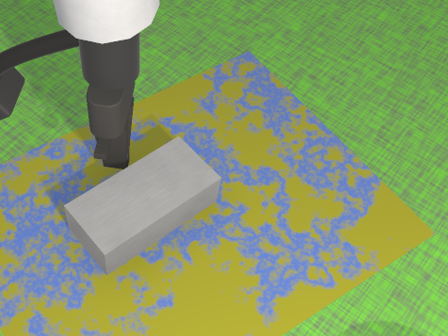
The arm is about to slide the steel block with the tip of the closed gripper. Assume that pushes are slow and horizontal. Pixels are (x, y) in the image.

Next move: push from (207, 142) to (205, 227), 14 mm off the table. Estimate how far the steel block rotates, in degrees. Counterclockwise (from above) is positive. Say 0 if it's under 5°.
-34
